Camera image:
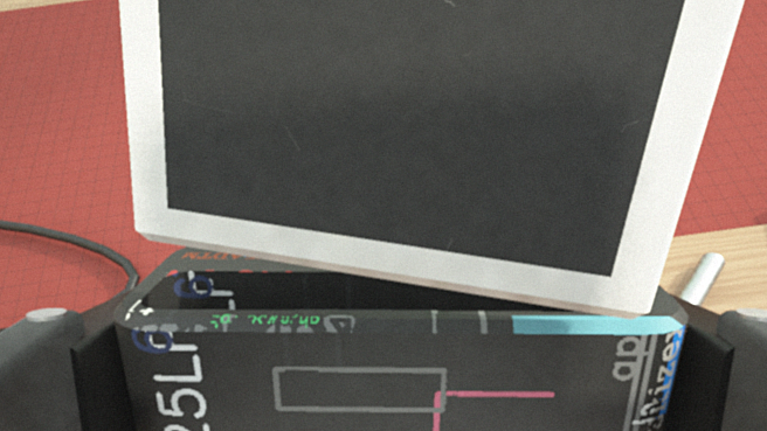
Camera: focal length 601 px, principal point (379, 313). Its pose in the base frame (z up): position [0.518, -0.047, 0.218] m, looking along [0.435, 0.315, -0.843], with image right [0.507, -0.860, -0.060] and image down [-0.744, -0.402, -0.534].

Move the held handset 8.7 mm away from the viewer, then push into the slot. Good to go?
Not yet. Swing the held handset's tail end 6° to the left, pivoting on its leading end. Roll it 11° anticlockwise, as seen from its tail end. Then make that move, and guide it straight in.

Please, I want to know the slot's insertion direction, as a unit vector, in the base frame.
[-0.50, -0.24, -0.83]

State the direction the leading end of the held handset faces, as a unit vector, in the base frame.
[-0.55, -0.16, -0.82]
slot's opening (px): (383, 289)
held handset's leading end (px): (381, 267)
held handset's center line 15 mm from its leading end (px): (394, 146)
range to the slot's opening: 8.6 cm
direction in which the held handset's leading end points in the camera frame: [-0.10, 0.91, 0.40]
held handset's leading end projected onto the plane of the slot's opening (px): (381, 314)
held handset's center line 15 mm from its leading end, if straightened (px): (381, 145)
